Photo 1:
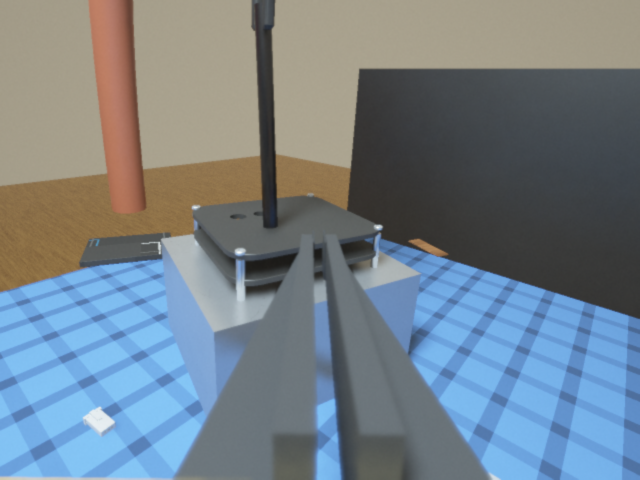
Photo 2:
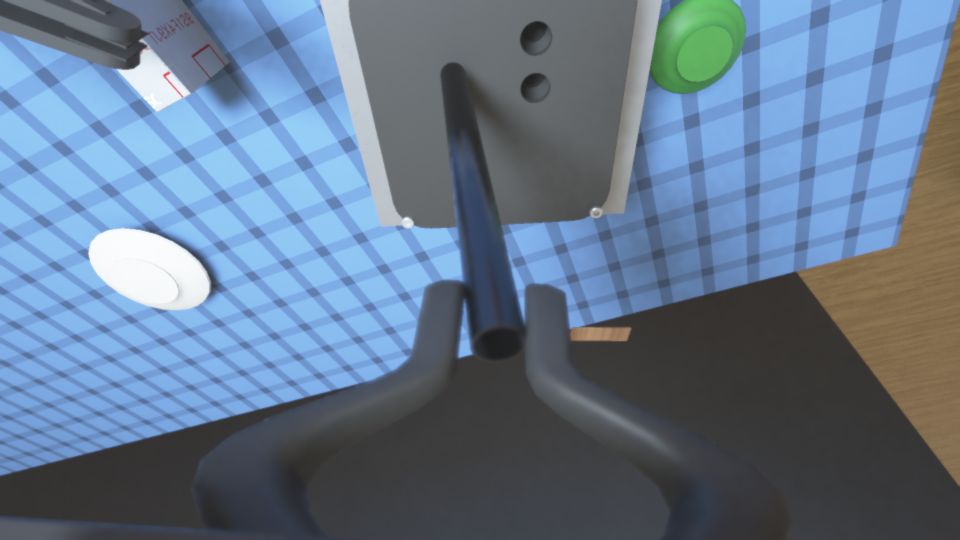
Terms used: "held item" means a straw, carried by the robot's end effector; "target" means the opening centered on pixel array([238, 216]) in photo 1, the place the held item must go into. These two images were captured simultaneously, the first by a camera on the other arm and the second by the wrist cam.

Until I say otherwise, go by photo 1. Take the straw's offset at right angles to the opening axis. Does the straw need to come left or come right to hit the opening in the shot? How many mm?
Left, 23 mm
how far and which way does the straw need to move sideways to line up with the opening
23 mm left
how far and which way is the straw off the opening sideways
23 mm right
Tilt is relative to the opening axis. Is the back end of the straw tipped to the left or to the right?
left
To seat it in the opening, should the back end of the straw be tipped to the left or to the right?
right
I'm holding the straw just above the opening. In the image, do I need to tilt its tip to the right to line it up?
No
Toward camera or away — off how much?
26 mm toward the camera.
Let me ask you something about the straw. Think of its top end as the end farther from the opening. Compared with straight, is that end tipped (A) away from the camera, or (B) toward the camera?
A
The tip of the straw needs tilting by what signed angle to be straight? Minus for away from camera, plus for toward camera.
-5°
